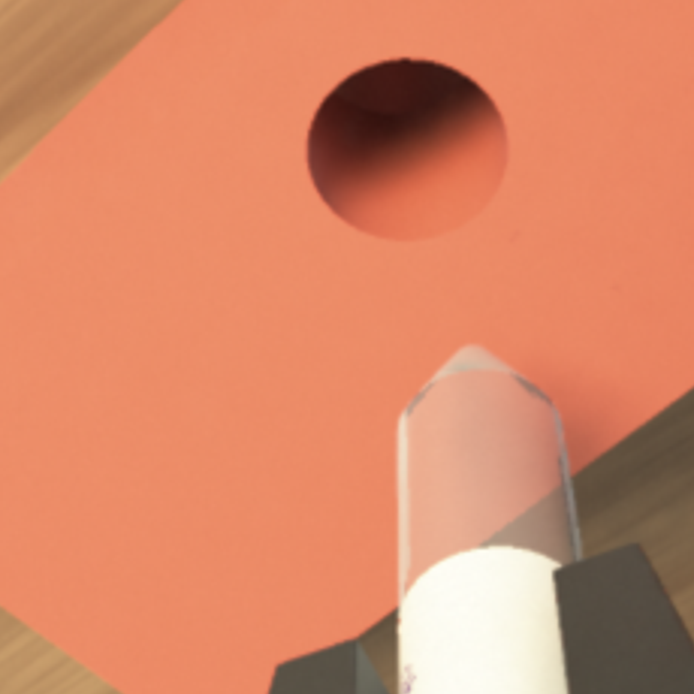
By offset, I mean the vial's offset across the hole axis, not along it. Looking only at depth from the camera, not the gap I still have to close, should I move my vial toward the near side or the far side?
Toward the near side.
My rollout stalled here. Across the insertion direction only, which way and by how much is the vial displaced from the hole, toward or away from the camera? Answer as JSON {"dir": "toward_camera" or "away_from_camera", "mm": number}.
{"dir": "away_from_camera", "mm": 13.5}
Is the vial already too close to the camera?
No
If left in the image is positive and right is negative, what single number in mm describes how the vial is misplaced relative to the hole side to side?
-2.7 mm
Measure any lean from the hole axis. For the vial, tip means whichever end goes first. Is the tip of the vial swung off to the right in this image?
Yes.
